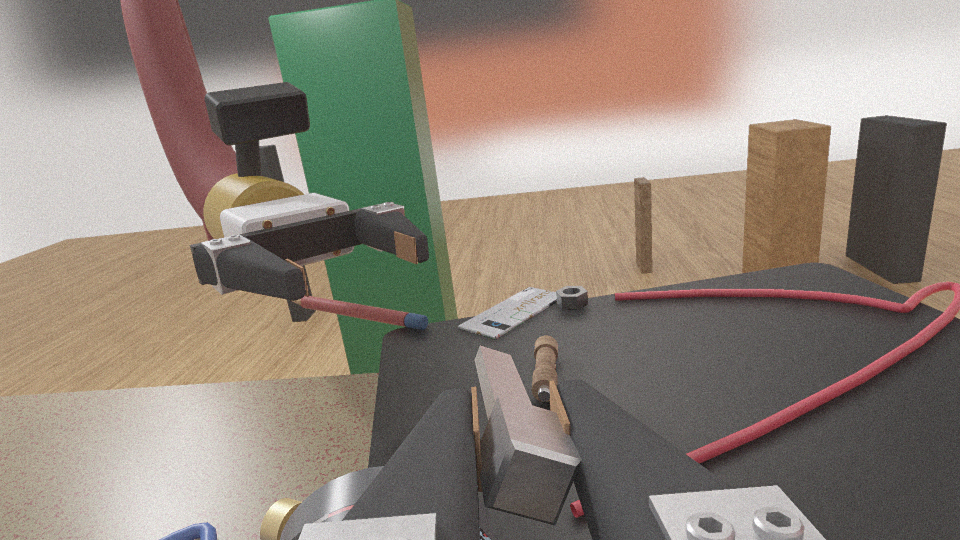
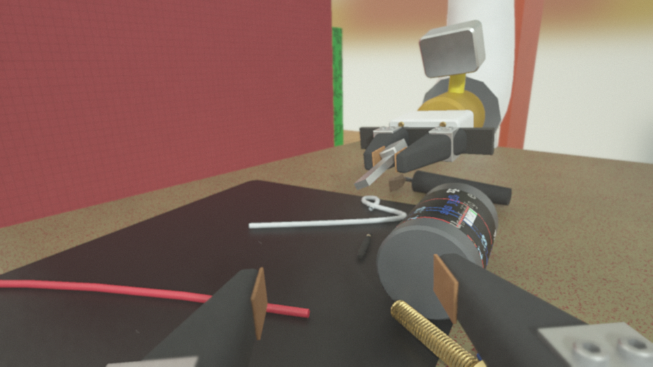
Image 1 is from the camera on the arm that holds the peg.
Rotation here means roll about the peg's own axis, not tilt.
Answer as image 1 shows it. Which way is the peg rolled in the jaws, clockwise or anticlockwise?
Clockwise
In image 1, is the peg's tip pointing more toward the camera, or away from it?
Away
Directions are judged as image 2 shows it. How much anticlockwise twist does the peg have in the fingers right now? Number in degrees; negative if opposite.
+23
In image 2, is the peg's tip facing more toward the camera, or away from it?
Toward
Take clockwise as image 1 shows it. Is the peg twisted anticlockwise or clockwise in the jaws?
Clockwise
